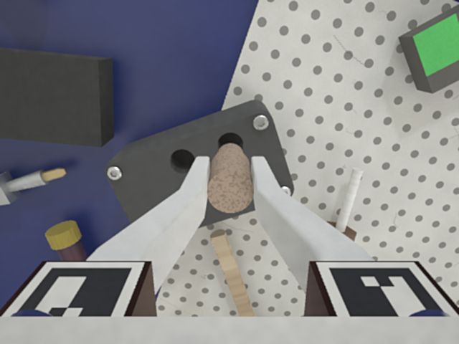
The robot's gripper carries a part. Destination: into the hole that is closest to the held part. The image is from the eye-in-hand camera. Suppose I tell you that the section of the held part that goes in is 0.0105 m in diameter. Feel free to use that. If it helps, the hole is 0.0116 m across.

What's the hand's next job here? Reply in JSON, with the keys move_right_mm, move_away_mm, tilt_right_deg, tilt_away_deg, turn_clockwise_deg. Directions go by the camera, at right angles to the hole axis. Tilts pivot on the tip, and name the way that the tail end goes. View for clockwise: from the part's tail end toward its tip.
{"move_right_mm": 0.0, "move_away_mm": 0.2, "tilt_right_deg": 0, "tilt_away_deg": 0, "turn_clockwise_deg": 0}
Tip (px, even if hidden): (230, 155)
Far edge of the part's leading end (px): (230, 167)
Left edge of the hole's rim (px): (217, 145)
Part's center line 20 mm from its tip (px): (230, 174)
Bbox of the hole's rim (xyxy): [217, 132, 243, 157]
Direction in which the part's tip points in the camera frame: [0.00, -0.35, 0.94]
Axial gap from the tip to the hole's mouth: 15.3 mm
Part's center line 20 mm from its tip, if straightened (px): (230, 174)
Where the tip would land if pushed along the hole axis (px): (230, 144)
